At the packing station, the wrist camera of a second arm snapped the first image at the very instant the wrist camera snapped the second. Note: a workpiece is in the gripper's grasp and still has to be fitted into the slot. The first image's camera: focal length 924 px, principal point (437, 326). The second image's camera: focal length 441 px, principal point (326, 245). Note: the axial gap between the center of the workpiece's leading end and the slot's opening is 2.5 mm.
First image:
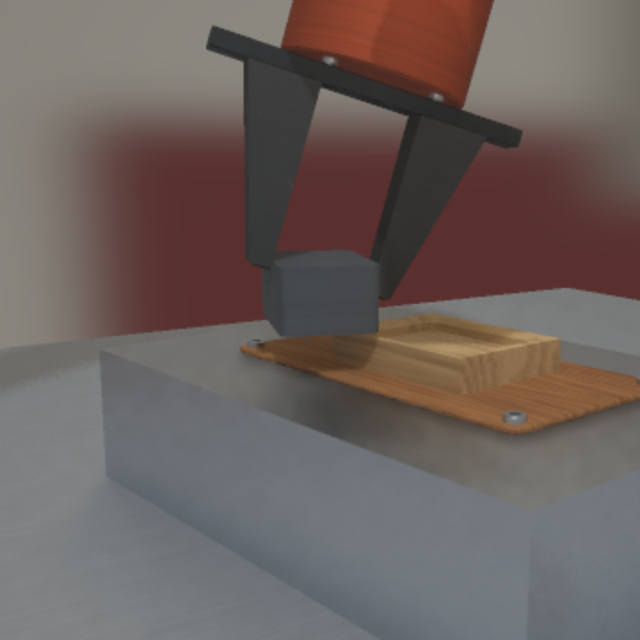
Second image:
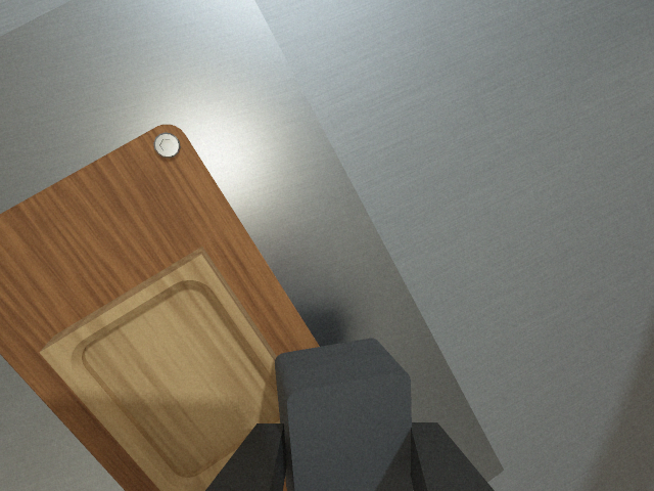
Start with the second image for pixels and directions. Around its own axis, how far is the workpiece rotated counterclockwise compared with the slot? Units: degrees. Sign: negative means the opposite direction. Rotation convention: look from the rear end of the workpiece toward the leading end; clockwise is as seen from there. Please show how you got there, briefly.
Across its leading end, its midline runs from (280, 426) to (382, 405)
Matched to the slot, that would run from (287, 446) to (376, 386)
So it's rolled about 26° clockwise
=> -26
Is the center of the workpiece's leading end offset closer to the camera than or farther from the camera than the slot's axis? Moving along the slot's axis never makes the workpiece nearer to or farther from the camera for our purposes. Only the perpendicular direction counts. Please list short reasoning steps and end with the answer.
The second image: leading end at (332, 416), slot at (189, 389)
The first image: leading end at (318, 322), slot at (444, 333)
Let g be the gap along the axis, d the offset away from the second image's camera, and s the offset to the right in the second image
s ≈ 37.2 mm
In the second image it looks 7.3 mm out along the axis: 0.47 g + 0.84 d - 0.26 s = 7.3
In the first image it looks 2.9 mm out along the axis: 0.98 g + 0.18 d - 0.08 s = 2.9
Solving: g = 2.5 mm, d = 18.8 mm
=> Farther
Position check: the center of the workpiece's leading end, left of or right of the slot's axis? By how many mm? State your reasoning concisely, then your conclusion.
Leading end at (332, 416), slot at (189, 389)
Gap along the axis ≈ 2.5 mm
Pushed straight in, it lands at (330, 411)
Its miss has a component of 133.4 px right
Scale that way ≈ 3.58 px/mm
Offset = 133.4 / 3.58 = 37.3 mm
=> Right, 37.3 mm
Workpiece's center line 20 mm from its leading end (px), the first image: (317, 261)
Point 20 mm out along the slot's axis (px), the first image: (446, 272)
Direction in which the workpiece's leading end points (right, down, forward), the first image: [-0.02, 0.98, 0.19]
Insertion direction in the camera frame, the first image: [-0.02, 0.98, 0.19]
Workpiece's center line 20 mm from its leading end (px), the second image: (353, 460)
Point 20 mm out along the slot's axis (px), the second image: (185, 432)
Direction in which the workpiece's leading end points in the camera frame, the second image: [-0.25, -0.19, 0.95]
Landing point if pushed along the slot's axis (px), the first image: (318, 329)
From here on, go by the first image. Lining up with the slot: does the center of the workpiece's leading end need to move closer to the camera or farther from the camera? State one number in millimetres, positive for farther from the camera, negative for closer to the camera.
-5.2
